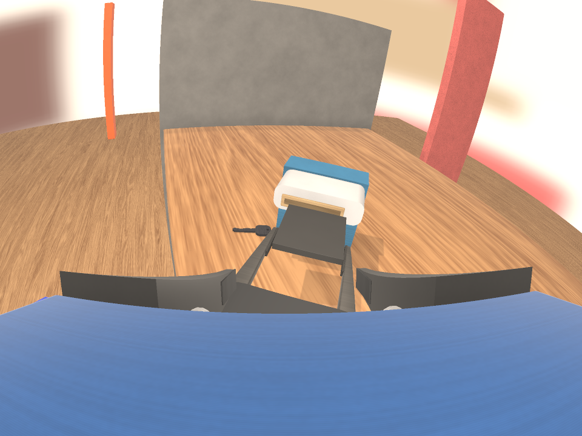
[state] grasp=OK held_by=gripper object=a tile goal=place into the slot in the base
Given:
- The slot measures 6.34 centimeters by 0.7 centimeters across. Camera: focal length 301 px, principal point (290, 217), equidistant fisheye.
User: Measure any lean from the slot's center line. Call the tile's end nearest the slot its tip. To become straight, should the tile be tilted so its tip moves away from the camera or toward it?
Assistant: It should be tilted so its tip moves toward the camera.
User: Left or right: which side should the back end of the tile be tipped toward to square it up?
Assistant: Left
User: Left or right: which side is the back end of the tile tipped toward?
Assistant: Right
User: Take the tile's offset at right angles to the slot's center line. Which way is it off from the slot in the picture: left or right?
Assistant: Right
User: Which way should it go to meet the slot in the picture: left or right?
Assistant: Left
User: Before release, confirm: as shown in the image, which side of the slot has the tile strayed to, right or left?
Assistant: Right
